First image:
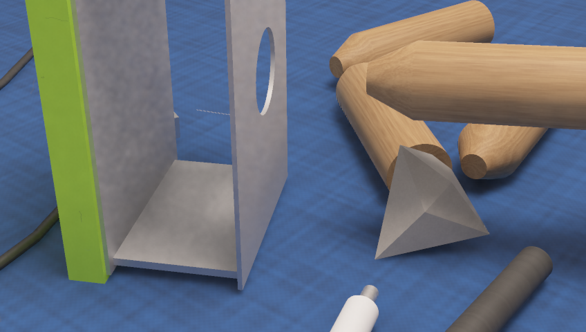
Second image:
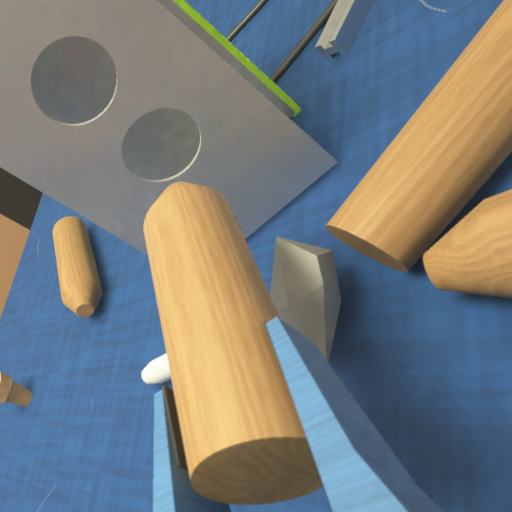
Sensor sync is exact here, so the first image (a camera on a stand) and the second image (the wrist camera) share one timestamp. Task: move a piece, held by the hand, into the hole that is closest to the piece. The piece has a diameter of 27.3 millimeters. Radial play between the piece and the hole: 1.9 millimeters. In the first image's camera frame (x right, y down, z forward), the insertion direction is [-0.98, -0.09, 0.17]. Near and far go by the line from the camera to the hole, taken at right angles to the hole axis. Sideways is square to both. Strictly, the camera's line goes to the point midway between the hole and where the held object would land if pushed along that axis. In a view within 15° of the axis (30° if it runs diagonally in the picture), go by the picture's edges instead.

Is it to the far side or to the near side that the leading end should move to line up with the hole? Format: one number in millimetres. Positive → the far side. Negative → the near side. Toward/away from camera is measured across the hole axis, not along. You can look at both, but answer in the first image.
-1
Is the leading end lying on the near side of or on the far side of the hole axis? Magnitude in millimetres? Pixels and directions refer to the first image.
1 mm to the far side
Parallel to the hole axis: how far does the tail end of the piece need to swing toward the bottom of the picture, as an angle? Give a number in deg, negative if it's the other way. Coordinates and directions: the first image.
1
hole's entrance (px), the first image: (265, 71)
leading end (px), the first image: (368, 78)
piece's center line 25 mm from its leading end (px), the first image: (441, 81)
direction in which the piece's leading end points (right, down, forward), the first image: [-0.98, -0.07, 0.18]
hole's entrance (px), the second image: (160, 147)
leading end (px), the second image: (178, 196)
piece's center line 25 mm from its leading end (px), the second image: (192, 240)
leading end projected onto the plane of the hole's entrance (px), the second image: (162, 146)
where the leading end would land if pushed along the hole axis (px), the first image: (266, 70)
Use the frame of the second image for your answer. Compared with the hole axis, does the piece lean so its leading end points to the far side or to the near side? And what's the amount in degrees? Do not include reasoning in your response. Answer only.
1° to the far side
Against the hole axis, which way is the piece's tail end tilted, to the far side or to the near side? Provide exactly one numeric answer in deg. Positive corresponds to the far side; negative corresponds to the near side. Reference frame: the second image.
-1
